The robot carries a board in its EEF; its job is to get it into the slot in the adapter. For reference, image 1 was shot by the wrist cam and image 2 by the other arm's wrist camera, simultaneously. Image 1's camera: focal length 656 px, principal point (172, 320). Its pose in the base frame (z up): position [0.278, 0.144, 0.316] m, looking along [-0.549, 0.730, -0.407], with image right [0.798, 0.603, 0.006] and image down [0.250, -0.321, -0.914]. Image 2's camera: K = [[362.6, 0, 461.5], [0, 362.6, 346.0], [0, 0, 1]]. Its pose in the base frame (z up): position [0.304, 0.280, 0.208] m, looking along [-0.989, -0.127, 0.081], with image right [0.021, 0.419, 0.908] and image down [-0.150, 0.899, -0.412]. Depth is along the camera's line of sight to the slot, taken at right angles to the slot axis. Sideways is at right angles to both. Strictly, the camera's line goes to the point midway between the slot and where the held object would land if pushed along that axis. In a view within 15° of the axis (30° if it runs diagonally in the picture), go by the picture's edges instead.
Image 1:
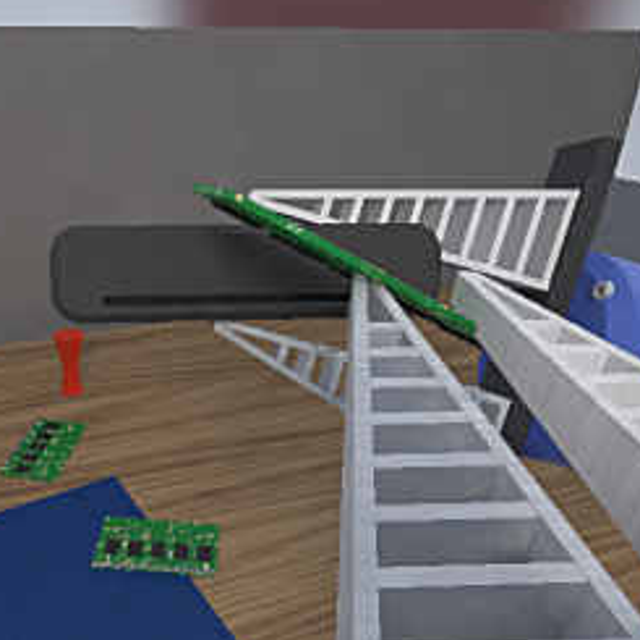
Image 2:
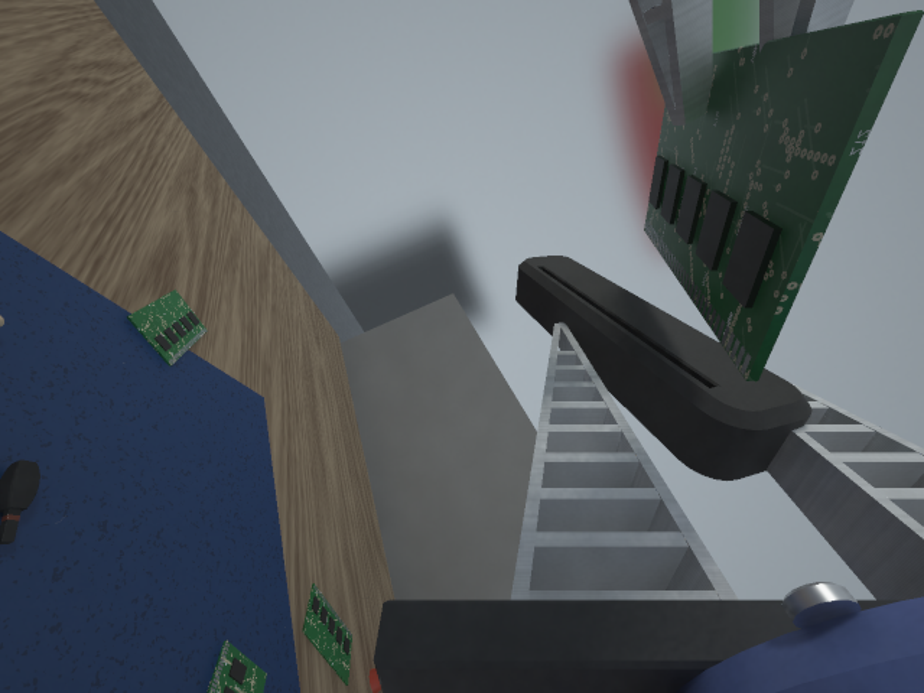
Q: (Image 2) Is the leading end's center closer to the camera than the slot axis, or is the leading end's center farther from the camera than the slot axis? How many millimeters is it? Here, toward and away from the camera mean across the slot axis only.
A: Closer, 5 mm

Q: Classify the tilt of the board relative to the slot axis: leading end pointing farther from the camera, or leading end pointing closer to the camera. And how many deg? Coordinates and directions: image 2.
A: Farther, 6 deg

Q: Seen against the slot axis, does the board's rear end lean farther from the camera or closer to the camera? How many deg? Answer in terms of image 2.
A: Closer, 6 deg

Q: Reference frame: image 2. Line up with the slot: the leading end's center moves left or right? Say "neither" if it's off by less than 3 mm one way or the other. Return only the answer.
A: Left

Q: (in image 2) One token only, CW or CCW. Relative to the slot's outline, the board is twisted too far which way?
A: CW

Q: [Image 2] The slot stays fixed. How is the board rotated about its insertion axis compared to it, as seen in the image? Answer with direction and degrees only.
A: clockwise 28 degrees

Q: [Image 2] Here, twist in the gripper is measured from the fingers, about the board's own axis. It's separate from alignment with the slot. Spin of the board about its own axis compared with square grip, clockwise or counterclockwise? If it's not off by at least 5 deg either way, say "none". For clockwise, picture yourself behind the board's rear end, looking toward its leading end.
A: Clockwise

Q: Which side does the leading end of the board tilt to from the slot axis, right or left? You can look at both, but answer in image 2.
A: Right
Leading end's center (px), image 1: (334, 264)
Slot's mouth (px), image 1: (257, 299)
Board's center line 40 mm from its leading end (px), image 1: (419, 298)
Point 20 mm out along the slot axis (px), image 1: (278, 305)
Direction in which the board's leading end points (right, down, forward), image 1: [-0.11, -0.22, 0.97]
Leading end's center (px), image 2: (680, 280)
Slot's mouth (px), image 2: (601, 308)
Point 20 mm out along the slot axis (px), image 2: (617, 236)
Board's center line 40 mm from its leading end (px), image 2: (733, 67)
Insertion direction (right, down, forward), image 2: [-0.01, 0.85, 0.52]
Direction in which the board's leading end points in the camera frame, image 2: [0.11, 0.82, 0.56]
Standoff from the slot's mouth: 13 mm
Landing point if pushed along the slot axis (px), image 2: (664, 328)
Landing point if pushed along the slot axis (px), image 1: (317, 263)

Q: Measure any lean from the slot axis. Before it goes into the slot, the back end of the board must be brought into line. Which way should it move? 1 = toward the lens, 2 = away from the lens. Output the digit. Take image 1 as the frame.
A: 1

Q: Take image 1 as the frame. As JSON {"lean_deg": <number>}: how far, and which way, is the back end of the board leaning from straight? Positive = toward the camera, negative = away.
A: {"lean_deg": -2}
